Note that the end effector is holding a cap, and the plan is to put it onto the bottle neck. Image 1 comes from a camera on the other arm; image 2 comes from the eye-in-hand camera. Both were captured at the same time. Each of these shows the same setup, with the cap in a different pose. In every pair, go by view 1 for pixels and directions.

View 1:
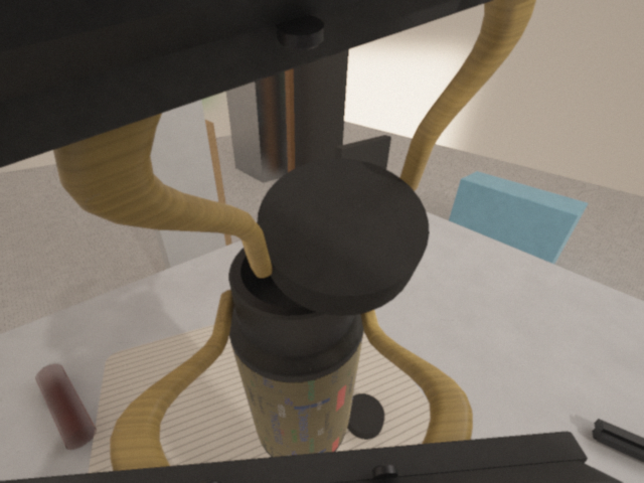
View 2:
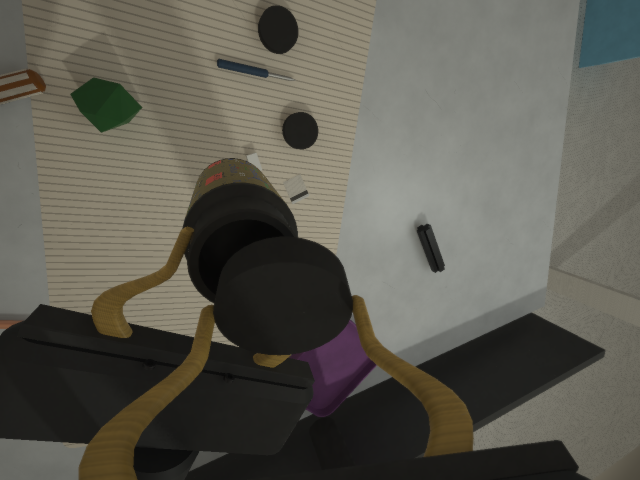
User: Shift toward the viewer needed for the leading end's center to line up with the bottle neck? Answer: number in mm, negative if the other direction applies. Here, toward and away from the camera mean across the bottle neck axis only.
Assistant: 0.5

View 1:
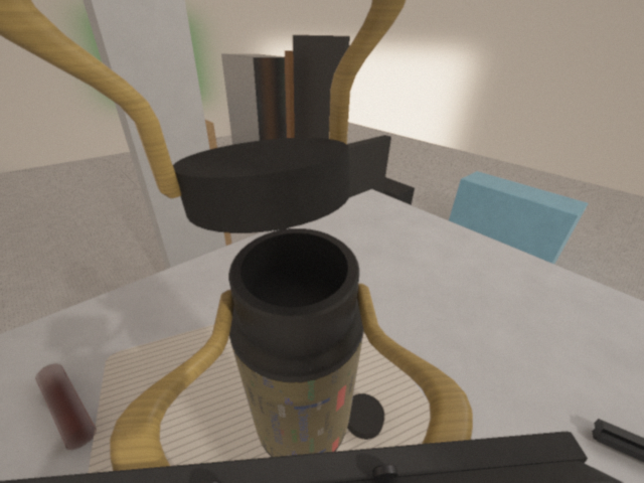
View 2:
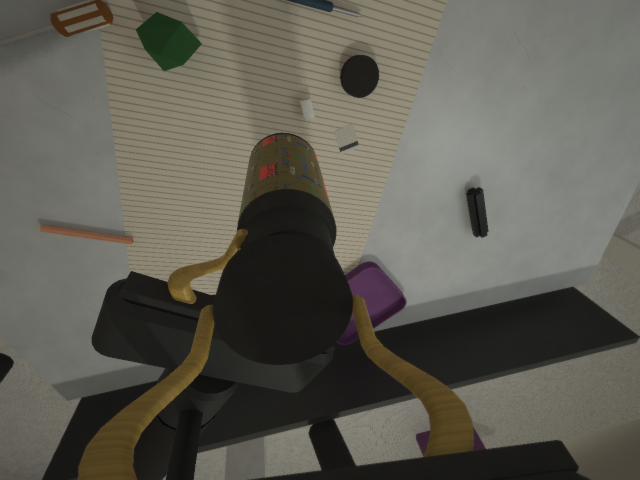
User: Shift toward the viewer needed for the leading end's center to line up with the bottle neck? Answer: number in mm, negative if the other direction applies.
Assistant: 6.0
